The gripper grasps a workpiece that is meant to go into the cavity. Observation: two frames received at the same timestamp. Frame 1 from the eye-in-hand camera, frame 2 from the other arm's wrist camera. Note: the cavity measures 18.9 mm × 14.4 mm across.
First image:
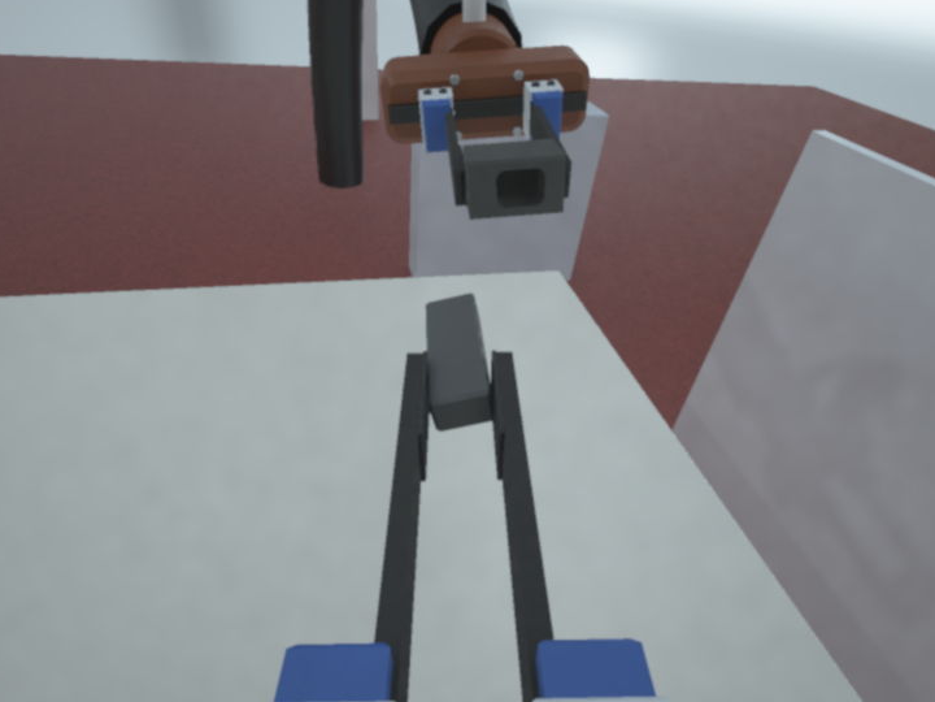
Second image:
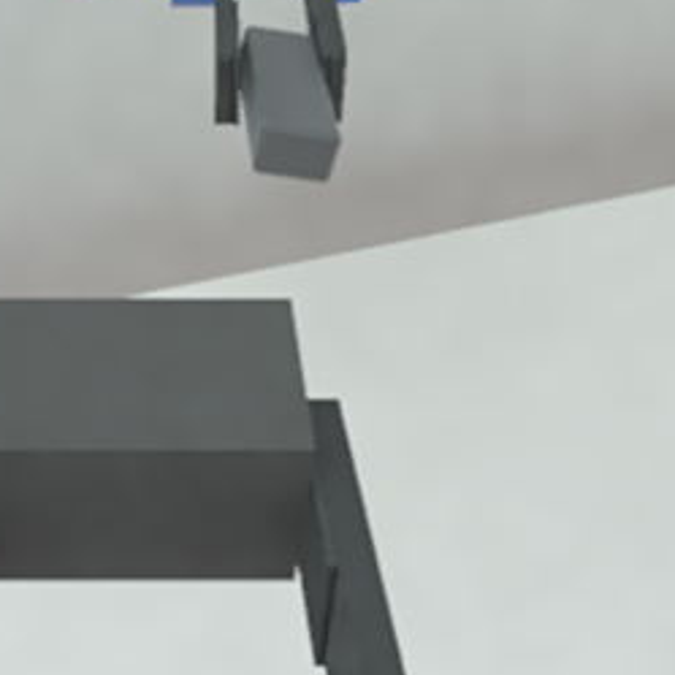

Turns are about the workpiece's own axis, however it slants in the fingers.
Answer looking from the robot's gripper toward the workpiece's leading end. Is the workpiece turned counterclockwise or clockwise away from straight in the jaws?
Counterclockwise

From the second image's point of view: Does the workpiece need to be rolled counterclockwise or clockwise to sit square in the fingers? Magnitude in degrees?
11.9° counterclockwise
